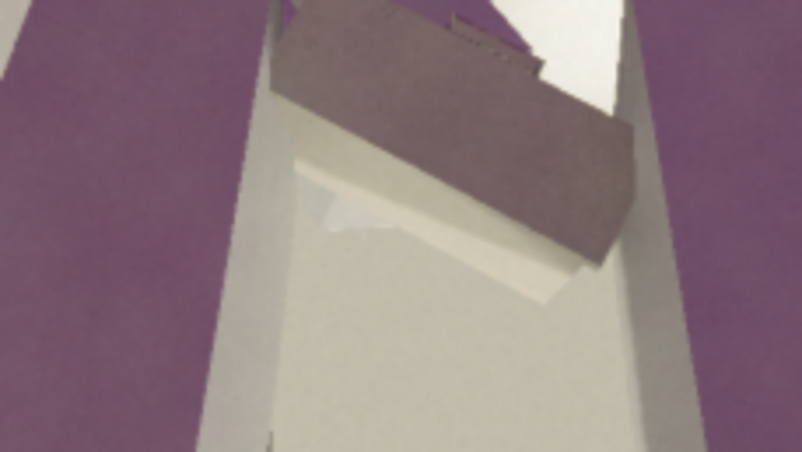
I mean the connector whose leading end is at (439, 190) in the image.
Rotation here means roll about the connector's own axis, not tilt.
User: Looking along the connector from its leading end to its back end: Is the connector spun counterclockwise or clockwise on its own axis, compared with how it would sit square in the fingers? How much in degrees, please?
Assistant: 28° counterclockwise
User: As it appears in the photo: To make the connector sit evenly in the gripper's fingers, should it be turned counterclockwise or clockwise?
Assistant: counterclockwise
